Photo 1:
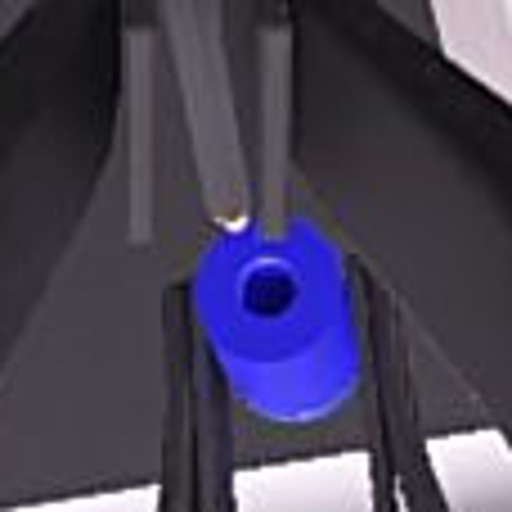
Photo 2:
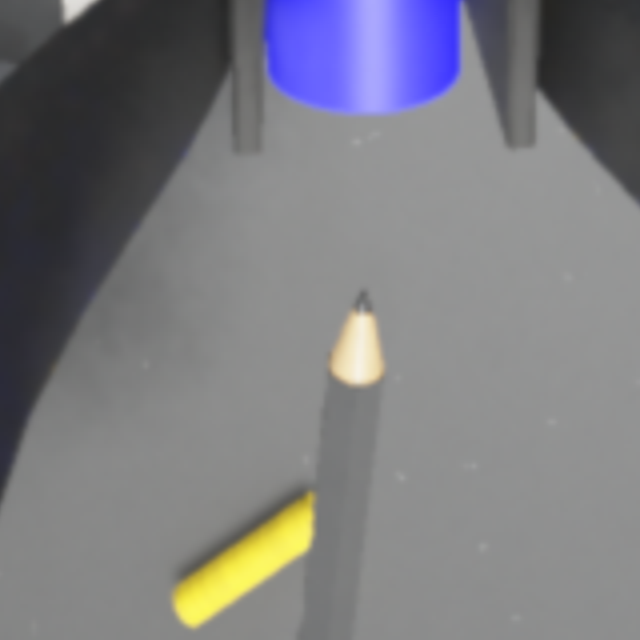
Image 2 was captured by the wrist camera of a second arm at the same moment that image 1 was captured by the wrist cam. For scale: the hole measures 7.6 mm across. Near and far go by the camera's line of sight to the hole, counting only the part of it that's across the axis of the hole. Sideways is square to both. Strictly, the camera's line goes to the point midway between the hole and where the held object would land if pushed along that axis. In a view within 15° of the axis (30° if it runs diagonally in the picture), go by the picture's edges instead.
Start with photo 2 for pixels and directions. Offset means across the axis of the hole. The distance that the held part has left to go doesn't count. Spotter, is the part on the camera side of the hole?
Yes
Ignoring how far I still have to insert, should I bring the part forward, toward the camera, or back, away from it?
I should bring it back.
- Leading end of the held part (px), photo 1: (236, 229)
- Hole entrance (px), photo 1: (267, 287)
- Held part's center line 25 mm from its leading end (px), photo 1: (220, 138)
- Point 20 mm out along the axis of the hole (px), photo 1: (243, 228)
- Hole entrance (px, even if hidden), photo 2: (363, 64)
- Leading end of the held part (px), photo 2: (364, 292)
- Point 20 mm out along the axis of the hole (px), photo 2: (364, 225)
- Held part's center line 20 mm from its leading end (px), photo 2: (347, 443)
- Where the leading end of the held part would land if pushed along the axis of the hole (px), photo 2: (363, 77)
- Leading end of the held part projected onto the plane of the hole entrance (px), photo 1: (270, 308)
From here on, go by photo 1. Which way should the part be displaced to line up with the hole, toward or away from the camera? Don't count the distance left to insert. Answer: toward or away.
away
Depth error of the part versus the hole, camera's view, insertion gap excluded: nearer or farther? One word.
nearer
